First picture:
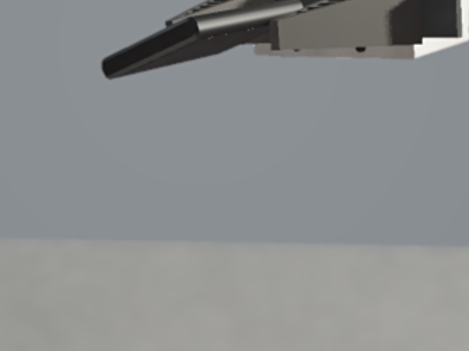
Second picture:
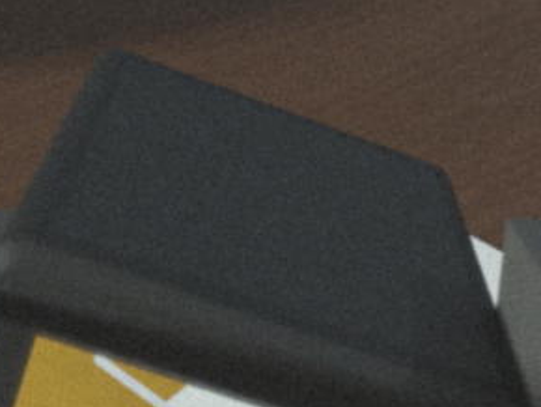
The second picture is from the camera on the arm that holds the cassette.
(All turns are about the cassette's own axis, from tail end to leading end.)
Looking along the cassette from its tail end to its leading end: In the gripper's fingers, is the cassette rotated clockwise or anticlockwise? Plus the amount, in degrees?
Clockwise, 20 degrees

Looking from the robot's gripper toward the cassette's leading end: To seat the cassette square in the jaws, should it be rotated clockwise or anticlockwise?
Anticlockwise

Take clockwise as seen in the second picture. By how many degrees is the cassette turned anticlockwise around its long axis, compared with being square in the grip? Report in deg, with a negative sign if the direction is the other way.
-20
